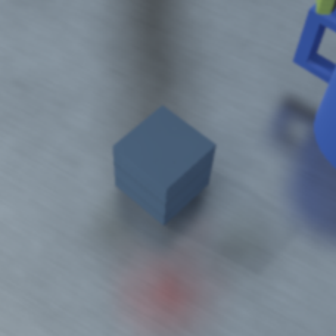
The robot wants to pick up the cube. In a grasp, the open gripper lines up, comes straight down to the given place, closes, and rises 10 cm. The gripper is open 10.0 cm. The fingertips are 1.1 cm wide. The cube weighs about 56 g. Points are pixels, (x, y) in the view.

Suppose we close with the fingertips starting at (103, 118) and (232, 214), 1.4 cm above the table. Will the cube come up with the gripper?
Yes.
